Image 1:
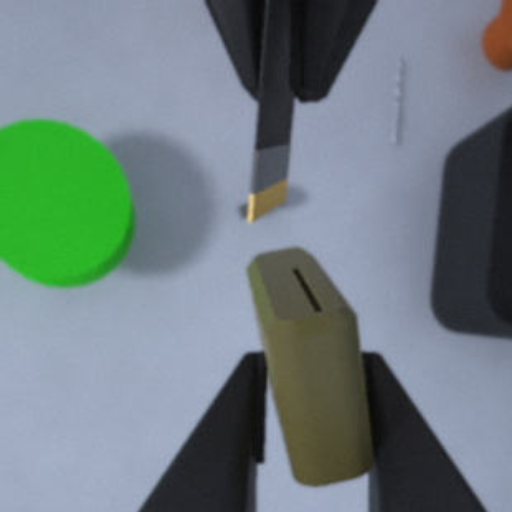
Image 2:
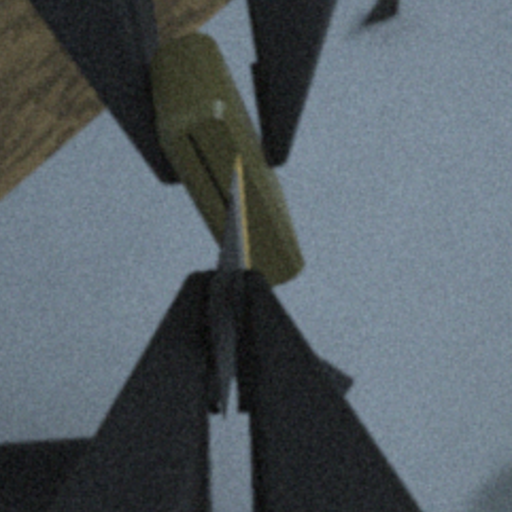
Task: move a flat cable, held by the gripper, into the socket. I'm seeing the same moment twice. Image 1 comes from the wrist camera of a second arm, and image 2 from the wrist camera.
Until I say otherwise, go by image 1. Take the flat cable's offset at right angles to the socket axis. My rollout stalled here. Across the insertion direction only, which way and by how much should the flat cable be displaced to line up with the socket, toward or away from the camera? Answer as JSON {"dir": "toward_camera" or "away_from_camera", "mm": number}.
{"dir": "away_from_camera", "mm": 3.6}
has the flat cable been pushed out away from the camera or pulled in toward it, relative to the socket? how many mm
pulled in toward the camera, 3.6 mm
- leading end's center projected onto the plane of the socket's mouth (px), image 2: (232, 168)
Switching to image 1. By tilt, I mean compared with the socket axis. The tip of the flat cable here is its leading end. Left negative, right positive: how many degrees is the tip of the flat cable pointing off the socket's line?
-16°
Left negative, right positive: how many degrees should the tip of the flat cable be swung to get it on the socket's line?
16°
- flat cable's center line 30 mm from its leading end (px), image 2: (222, 342)
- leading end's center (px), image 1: (268, 210)
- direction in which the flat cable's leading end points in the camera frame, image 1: [-0.13, 0.89, 0.43]
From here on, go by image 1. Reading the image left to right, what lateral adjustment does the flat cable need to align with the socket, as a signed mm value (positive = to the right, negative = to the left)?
+4.3 mm
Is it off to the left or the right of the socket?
left
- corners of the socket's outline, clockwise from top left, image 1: (292, 268), (298, 267), (323, 310), (316, 311)
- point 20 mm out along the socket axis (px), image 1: (288, 174)
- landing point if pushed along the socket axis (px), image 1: (283, 296)
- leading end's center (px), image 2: (243, 214)
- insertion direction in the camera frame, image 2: [-0.12, -0.69, 0.71]
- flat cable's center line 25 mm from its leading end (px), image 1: (284, 39)
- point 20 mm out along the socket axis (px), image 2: (230, 251)
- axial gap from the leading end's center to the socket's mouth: 0.0154 m
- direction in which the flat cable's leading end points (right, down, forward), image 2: [0.14, -0.76, 0.64]
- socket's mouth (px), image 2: (217, 188)
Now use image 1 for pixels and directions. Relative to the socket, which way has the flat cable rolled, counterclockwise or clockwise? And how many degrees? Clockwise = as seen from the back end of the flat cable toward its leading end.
clockwise, 18°
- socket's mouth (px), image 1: (306, 286)
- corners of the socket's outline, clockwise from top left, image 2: (185, 136), (191, 133), (245, 235), (240, 237)
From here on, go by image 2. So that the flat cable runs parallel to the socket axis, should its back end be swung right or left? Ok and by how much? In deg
right, 15°
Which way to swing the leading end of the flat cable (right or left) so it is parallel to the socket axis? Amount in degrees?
left, 15°
